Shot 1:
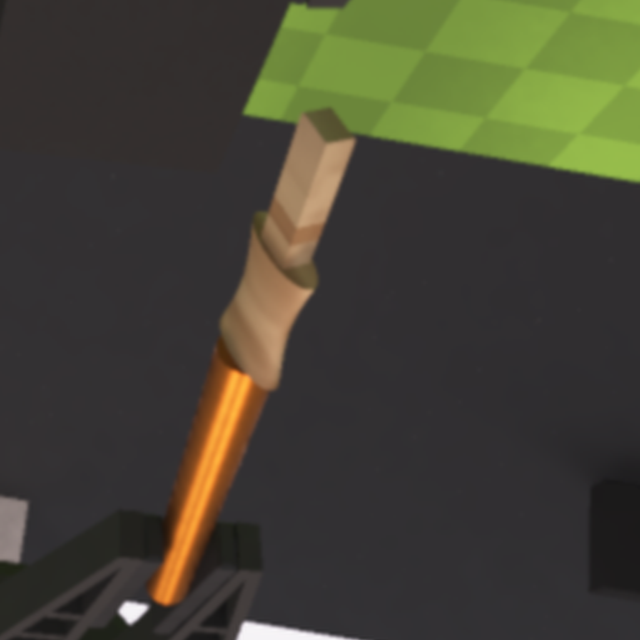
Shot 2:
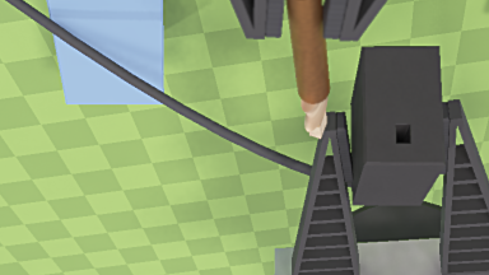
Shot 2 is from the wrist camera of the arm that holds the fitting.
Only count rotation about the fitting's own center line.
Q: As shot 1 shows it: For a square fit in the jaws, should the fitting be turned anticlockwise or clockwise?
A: clockwise
